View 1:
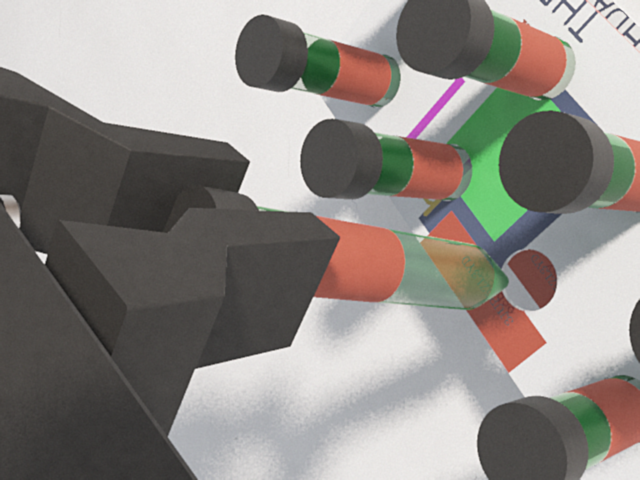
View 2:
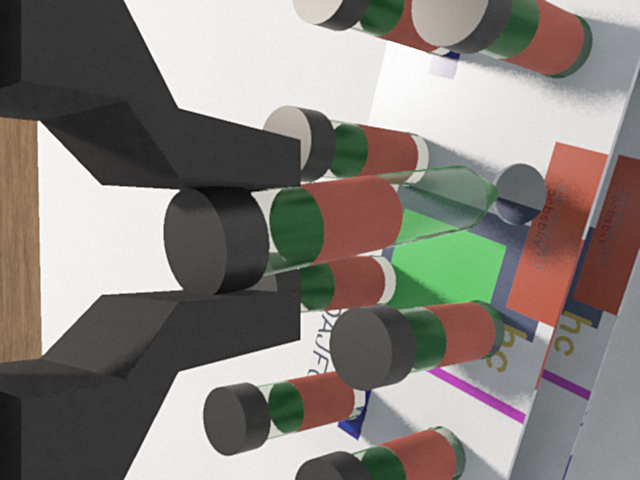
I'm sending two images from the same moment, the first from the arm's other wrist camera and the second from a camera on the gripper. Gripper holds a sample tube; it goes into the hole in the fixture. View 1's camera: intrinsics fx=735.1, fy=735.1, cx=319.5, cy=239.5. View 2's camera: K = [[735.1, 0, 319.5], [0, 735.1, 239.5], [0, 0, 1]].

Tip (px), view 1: (502, 281)
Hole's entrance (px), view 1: (528, 280)
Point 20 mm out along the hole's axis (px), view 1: (482, 283)
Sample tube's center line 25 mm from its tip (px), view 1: (428, 271)
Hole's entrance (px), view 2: (517, 193)
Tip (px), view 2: (492, 192)
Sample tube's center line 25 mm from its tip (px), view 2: (422, 204)
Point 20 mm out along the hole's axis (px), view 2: (471, 189)
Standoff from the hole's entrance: 12 mm
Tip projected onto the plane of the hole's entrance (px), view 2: (517, 194)
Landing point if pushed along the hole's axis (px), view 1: (527, 279)
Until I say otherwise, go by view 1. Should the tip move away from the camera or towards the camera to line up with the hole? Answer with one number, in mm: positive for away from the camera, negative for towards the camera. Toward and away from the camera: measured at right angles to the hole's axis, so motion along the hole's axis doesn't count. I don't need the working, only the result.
0
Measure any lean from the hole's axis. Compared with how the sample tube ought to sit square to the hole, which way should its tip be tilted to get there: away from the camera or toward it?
Away from the camera
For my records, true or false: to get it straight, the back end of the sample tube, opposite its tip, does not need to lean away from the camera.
True
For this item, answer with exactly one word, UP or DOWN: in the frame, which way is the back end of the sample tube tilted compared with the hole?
UP
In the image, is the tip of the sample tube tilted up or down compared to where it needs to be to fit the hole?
down
